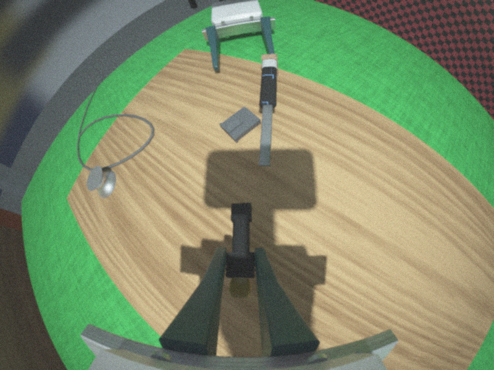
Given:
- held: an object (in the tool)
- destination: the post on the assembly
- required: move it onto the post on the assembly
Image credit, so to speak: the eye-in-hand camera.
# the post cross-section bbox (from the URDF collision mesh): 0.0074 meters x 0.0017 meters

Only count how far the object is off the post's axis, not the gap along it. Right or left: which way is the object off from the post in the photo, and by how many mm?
Left, 11.6 mm

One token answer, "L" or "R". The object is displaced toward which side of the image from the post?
L

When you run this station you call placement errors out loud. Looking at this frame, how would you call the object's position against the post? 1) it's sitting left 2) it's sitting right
1

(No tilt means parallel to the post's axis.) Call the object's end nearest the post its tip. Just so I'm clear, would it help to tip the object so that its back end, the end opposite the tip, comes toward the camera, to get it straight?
No

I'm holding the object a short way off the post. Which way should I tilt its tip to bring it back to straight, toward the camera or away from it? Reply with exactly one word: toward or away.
toward

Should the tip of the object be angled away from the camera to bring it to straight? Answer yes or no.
no

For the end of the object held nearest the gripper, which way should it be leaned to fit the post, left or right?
left

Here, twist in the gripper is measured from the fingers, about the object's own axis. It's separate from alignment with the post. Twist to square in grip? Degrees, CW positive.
+11°

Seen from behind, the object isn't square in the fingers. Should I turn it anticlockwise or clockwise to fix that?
clockwise
